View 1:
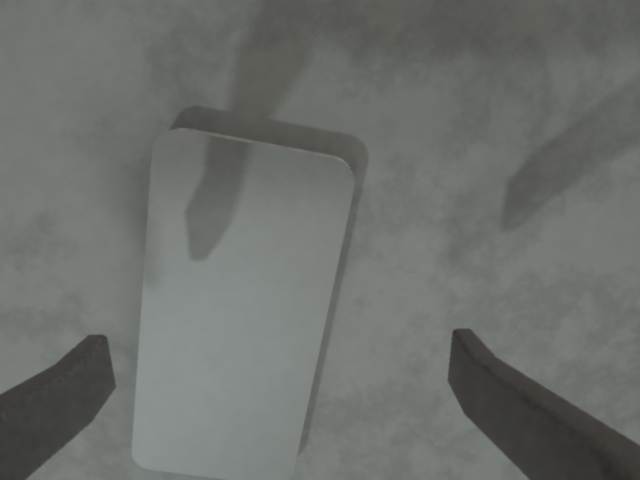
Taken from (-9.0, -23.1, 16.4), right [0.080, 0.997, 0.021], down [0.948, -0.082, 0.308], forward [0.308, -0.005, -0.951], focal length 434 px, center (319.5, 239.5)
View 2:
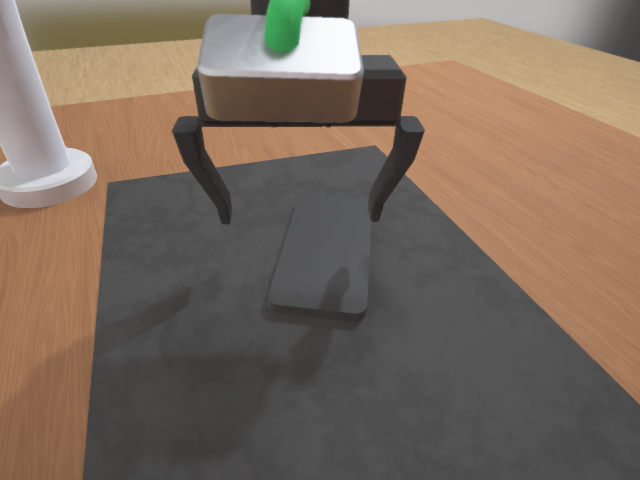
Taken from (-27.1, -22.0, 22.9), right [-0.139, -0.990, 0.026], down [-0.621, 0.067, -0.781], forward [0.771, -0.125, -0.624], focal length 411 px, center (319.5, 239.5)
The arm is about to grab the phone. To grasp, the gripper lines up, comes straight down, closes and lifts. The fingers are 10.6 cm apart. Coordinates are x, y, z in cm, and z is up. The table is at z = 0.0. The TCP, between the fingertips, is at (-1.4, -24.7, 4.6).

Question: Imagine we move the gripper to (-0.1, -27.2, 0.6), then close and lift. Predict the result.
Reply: It's held firmly, and lifts cleanly.

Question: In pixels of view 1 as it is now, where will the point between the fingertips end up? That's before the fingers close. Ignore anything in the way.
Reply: (230, 336)

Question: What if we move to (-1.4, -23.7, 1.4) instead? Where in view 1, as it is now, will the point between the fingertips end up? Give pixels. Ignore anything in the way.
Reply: (311, 310)

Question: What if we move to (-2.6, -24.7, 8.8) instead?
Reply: (263, 424)
